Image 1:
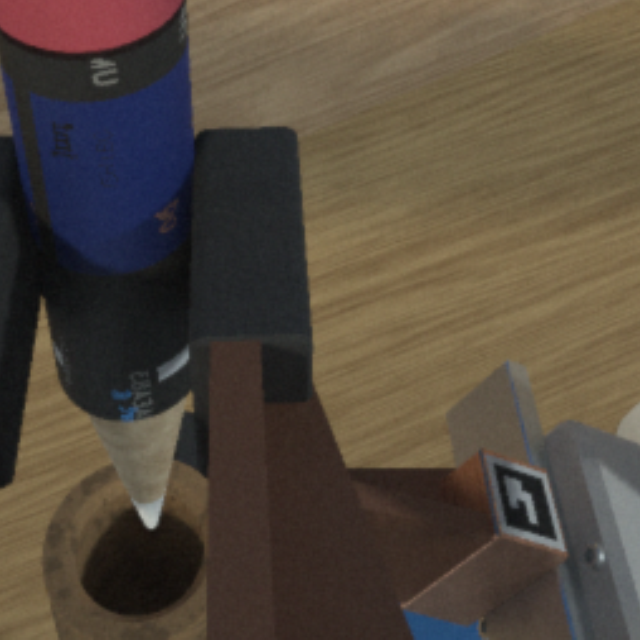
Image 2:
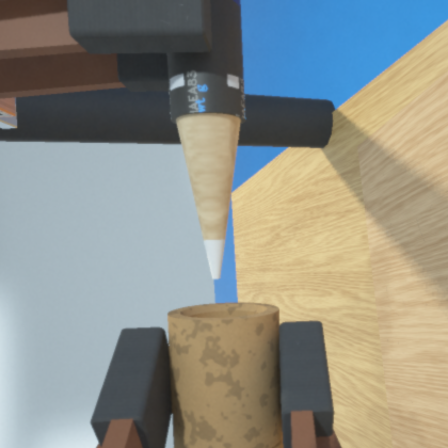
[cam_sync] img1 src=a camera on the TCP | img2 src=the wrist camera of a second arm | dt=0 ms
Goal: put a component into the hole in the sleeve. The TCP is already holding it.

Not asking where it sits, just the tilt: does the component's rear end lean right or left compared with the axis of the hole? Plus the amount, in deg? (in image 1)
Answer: Right, 0.4 degrees

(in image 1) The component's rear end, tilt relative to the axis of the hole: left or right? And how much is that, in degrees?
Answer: Right, 0.4 degrees

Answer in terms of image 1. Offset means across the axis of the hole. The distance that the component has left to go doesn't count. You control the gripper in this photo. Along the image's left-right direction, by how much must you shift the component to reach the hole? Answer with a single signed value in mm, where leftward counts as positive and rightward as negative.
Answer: +2.1 mm

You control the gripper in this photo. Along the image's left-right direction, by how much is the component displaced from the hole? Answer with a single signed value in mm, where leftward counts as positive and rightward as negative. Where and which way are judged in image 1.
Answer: -2.1 mm

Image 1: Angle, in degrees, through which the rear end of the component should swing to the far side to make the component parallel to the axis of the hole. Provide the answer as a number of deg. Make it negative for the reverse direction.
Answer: 0.6

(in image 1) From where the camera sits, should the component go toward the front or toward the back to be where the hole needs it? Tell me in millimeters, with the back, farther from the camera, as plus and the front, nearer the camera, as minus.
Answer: +1.8 mm
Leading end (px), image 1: (151, 522)
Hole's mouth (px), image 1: (139, 544)
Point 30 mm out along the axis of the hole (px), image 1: (121, 425)
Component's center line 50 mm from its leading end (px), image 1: (124, 293)
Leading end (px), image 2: (216, 278)
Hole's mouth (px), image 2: (224, 310)
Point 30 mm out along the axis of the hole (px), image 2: (219, 191)
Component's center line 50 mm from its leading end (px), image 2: (206, 71)
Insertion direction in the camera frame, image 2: [0.03, 1.00, 0.08]
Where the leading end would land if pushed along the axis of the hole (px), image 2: (217, 312)
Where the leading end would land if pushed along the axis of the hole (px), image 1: (155, 553)
